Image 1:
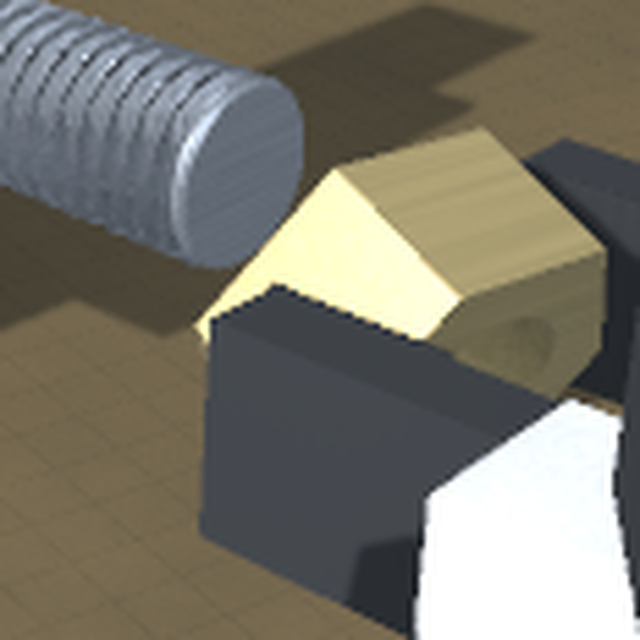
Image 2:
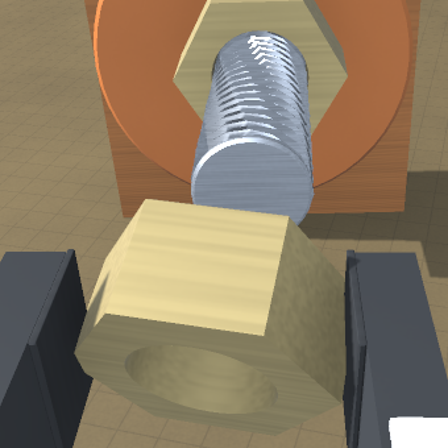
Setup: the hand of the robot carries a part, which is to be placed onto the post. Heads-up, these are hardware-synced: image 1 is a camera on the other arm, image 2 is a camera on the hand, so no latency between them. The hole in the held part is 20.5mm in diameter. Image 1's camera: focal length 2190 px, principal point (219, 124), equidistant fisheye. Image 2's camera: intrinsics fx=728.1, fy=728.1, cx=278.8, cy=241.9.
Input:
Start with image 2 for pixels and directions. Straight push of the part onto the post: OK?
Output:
Not yet. Tilt the part's back end 8 degrees right and 22 degrees closer to the camera, pivoting on its leading end. Shift the part 2.4 mm right and 4.7 mm closer to the camera. Then push it straight on.
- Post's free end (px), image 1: (246, 176)
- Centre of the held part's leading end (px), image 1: (349, 275)
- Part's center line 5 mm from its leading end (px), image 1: (382, 311)
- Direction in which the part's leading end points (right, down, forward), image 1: [-0.58, -0.63, 0.52]
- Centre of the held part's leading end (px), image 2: (228, 273)
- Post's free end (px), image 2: (251, 194)
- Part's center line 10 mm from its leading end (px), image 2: (213, 334)
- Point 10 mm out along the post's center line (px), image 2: (249, 229)
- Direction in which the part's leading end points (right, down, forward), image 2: [0.18, -0.81, 0.55]
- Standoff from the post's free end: 14.8 mm
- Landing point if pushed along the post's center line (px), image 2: (234, 217)
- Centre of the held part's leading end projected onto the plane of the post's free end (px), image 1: (225, 227)
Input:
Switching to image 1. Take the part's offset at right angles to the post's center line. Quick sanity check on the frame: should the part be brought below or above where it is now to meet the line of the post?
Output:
Above
